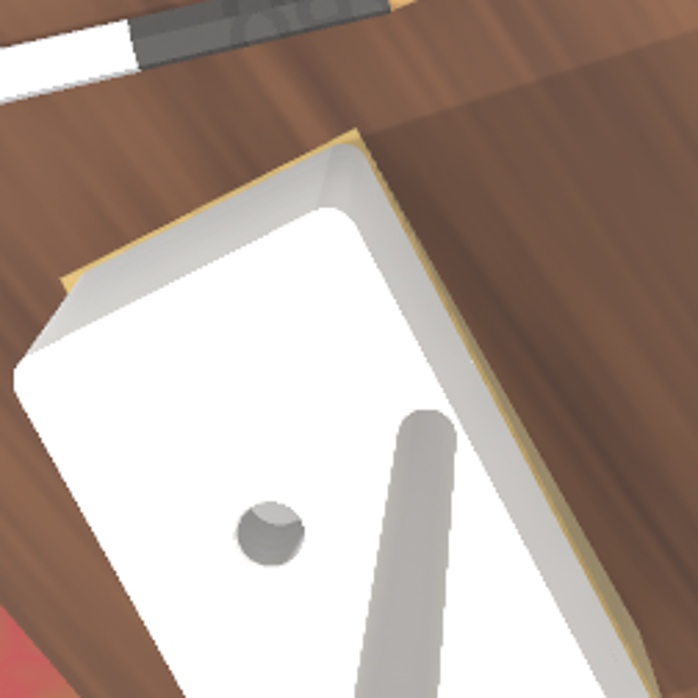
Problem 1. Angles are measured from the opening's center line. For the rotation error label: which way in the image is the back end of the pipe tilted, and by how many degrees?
Left, 2°
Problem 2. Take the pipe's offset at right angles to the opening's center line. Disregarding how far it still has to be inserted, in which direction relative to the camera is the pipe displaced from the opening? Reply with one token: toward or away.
toward
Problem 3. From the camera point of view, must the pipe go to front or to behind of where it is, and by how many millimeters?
To behind, 16 mm
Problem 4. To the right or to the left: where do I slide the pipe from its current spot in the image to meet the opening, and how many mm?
To the left, 16 mm
